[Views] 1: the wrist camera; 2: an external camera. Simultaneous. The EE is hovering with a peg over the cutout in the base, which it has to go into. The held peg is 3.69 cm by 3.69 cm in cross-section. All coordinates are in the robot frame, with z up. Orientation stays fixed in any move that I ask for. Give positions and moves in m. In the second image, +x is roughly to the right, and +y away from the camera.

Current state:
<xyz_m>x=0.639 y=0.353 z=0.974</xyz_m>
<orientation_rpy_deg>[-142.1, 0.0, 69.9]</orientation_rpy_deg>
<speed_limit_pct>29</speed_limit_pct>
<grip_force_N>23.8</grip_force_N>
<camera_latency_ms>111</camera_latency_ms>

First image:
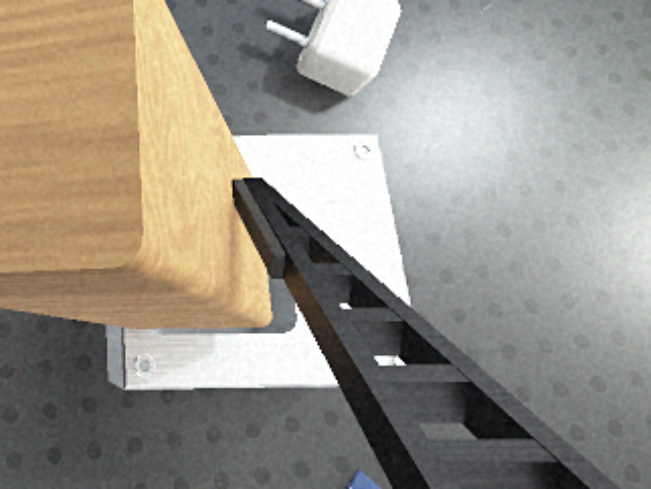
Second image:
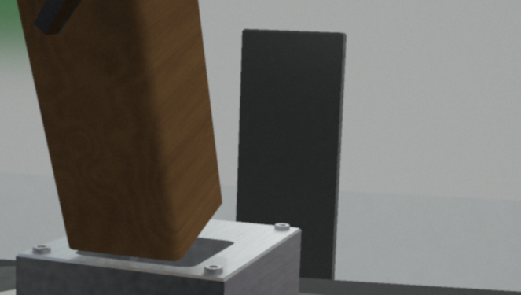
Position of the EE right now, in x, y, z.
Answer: x=0.639 y=0.353 z=0.974
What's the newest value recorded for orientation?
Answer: [-142.1, 0.0, 69.9]
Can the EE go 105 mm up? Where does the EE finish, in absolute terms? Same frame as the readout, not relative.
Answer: x=0.639 y=0.353 z=1.079
